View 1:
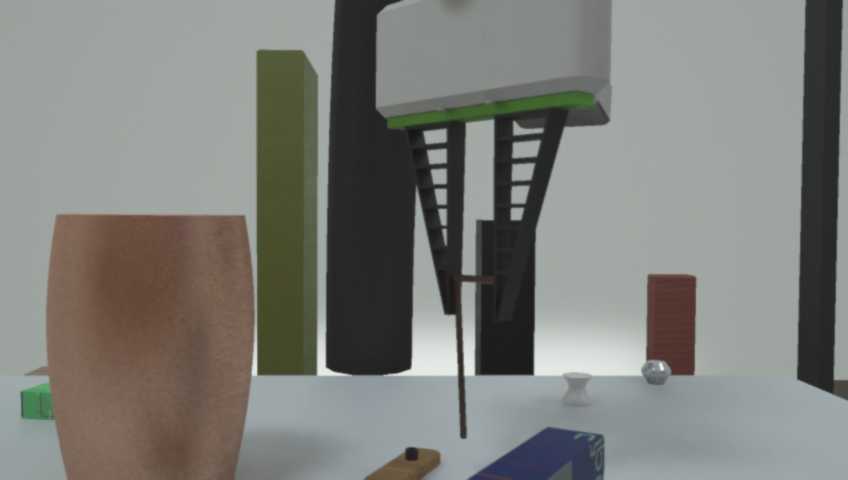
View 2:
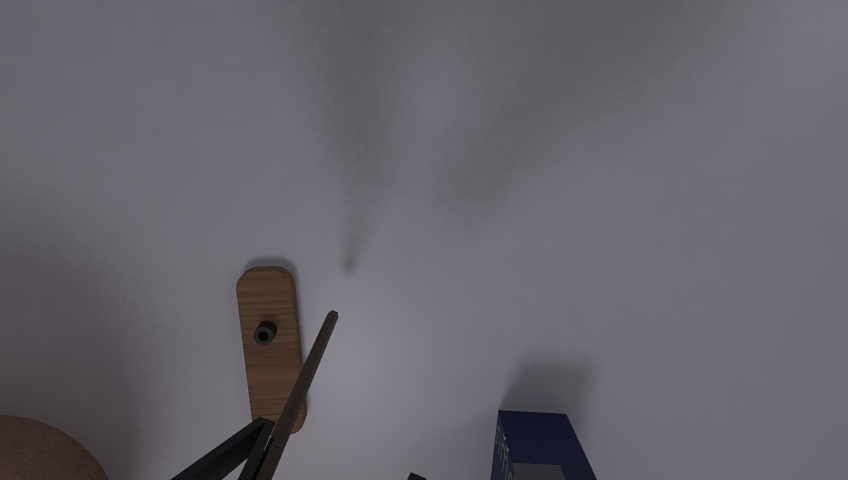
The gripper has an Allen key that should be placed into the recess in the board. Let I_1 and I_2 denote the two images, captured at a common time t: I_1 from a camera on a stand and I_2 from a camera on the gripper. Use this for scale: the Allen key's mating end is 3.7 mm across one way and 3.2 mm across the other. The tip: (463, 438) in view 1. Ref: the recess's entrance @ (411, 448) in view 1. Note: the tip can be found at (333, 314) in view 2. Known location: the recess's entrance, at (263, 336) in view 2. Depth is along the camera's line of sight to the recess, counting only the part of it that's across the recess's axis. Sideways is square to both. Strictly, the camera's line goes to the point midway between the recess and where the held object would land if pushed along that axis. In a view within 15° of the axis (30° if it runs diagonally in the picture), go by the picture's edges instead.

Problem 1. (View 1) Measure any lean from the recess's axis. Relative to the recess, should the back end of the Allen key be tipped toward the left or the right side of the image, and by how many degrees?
Toward the right side, 2.8 degrees
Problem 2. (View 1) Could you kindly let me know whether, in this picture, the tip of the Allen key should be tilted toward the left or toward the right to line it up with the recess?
The tip should be tilted toward the left.
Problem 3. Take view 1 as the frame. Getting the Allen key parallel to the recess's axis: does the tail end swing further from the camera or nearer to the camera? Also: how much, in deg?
1.3 degrees further
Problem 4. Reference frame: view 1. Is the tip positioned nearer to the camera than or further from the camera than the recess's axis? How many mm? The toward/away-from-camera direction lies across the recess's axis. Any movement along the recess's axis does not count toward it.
1 mm nearer
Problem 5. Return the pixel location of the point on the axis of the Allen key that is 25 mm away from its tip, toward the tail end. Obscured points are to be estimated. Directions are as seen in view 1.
(461, 390)
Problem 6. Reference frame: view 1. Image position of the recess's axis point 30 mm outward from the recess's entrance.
(412, 391)
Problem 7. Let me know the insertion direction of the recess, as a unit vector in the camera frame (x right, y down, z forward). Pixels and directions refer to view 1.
[-0.01, 1.00, 0.03]
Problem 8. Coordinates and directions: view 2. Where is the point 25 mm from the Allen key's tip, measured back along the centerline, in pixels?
(317, 351)
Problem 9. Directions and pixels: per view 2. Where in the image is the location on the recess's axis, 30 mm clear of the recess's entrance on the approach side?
(235, 379)
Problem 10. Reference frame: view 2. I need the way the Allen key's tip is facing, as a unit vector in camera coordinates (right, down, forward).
[0.03, -0.29, 0.96]
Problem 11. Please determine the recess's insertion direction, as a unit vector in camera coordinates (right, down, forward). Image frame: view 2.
[-0.01, -0.25, 0.97]
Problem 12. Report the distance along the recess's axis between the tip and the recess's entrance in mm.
6 mm
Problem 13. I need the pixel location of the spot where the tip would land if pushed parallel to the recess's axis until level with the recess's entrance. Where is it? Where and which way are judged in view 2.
(336, 307)
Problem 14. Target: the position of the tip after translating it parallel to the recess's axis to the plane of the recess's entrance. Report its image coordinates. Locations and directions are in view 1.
(463, 449)
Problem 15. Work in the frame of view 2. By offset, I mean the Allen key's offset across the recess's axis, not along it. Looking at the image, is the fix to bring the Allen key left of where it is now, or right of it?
The fix is to bring it left.
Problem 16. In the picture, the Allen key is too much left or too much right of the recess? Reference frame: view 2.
Too much right
